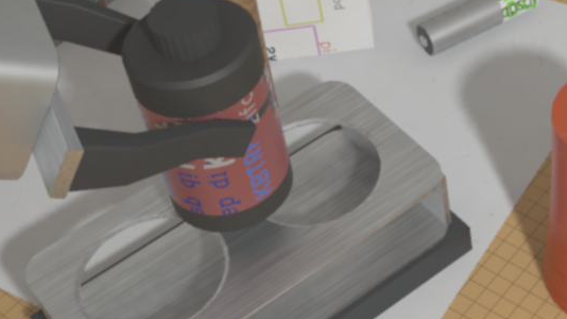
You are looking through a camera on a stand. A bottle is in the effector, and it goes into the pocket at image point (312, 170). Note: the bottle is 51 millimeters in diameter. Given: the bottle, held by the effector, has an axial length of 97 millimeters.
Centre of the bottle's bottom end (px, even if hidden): [233, 187]
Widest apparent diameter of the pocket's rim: 138 px
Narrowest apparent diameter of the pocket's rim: 100 px
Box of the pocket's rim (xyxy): [244, 121, 380, 223]
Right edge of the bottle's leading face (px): [288, 172]
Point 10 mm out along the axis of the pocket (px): [308, 154]
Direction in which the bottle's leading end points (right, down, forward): [0.06, 0.72, 0.69]
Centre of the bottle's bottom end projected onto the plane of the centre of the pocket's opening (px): [237, 202]
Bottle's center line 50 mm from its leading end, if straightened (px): [208, 103]
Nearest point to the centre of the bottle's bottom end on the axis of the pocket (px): [308, 154]
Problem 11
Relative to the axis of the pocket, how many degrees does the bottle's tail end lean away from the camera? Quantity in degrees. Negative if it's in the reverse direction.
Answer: 0
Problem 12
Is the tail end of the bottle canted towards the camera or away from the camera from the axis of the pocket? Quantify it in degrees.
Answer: 0°
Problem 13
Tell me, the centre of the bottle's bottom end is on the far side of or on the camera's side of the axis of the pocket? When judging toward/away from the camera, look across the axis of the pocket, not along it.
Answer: Camera's side
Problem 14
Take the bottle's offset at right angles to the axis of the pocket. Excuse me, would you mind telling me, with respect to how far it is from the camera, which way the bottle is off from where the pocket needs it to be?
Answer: Too near the camera
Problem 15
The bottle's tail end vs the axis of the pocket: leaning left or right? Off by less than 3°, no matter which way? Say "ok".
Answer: ok
